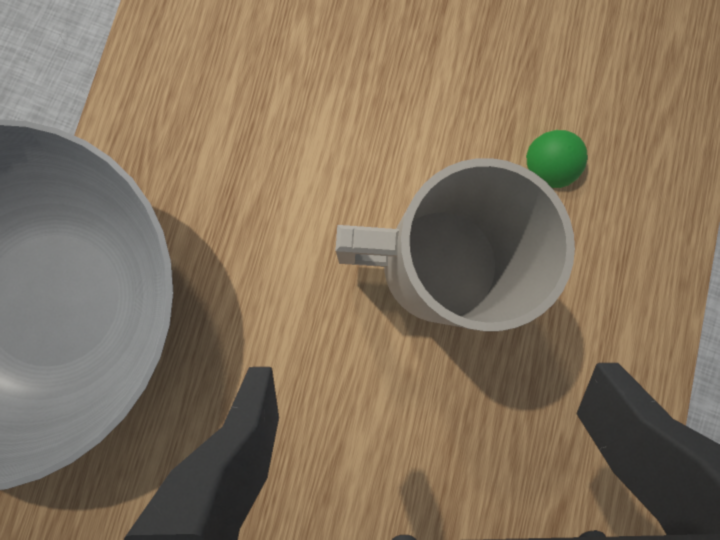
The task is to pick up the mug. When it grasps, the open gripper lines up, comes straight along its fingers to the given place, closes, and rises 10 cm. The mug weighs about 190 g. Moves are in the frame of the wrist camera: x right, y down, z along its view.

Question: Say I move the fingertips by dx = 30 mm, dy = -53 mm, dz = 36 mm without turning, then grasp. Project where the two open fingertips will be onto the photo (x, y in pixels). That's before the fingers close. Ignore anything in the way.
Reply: [366, 239] and [606, 238]

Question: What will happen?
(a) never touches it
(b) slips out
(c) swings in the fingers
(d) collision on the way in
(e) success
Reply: e

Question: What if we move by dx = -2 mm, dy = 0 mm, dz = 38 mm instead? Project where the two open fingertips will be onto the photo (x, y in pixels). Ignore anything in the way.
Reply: [291, 365] and [529, 362]

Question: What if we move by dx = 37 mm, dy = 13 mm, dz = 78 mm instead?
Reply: [379, 372] and [570, 370]
